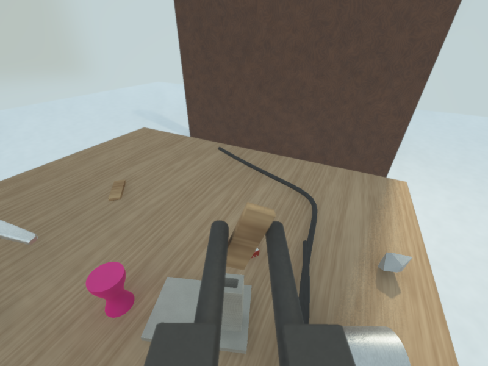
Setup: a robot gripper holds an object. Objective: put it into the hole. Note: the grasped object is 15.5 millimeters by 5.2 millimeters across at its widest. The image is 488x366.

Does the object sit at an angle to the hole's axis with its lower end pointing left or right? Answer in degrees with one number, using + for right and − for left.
-19
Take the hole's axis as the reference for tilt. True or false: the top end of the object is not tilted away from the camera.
True
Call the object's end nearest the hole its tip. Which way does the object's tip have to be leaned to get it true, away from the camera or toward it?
Toward
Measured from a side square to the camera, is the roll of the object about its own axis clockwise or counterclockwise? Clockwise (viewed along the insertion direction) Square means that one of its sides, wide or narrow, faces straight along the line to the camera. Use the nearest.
Counterclockwise
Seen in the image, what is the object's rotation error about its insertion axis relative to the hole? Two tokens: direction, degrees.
anticlockwise 6
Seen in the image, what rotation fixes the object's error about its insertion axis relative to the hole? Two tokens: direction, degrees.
clockwise 6
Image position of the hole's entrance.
[225, 282]
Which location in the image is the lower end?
[231, 264]
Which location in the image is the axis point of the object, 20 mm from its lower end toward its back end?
[242, 244]
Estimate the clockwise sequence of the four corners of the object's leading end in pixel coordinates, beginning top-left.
[220, 259], [242, 264], [242, 270], [220, 264]
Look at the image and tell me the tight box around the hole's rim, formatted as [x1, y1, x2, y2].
[211, 276, 238, 288]
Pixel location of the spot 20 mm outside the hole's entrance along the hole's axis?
[224, 262]
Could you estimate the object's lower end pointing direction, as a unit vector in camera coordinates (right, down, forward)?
[-0.34, 0.78, 0.52]
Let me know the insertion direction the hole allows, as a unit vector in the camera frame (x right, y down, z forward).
[-0.02, 0.84, 0.54]
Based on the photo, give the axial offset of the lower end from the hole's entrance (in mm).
18.2
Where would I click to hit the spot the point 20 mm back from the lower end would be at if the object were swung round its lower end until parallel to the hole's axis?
[231, 241]
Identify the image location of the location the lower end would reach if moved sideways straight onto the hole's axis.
[224, 264]
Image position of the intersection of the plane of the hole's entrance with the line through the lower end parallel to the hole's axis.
[232, 282]
